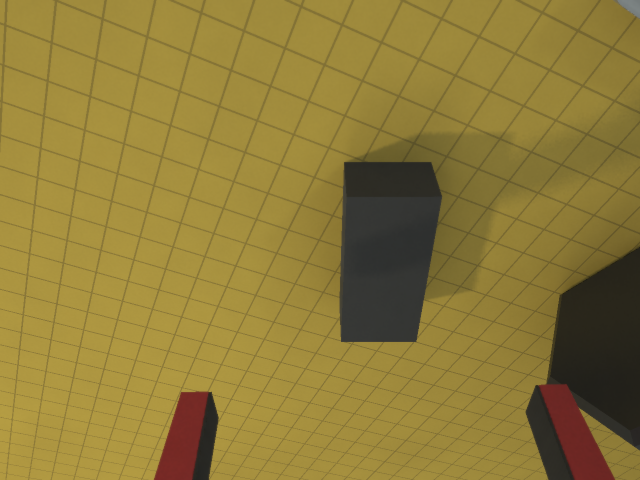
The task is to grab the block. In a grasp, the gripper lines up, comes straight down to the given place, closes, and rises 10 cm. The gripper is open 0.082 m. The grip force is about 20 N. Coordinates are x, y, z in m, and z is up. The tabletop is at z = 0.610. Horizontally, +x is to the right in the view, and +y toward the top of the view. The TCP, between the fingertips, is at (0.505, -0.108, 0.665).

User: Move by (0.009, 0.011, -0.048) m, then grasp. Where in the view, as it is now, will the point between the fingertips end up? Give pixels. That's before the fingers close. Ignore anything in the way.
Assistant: (390, 249)

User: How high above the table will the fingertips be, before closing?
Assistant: 0.007 m

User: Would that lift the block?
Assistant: Yes.
